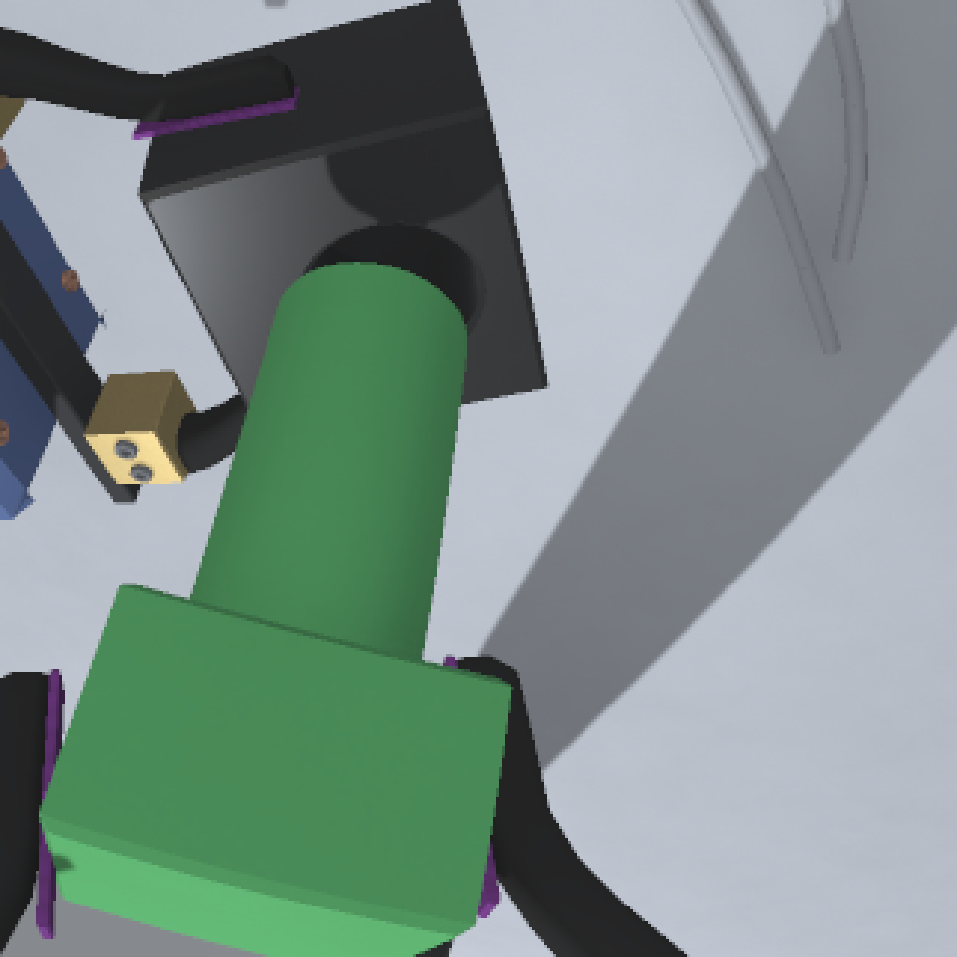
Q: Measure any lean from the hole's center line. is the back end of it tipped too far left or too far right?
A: left
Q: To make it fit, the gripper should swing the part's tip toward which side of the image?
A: Left
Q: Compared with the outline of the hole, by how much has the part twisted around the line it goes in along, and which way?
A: Clockwise, 26.7°.
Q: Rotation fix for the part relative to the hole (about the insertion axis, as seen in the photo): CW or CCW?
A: CCW
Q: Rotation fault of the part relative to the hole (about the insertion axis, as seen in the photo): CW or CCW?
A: CW
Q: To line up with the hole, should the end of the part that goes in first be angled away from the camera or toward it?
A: away
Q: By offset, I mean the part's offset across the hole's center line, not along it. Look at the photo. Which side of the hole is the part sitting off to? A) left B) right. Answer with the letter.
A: A
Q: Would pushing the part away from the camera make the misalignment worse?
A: No
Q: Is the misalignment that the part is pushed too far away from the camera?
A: No
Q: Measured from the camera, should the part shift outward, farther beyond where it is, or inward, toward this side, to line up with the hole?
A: Outward
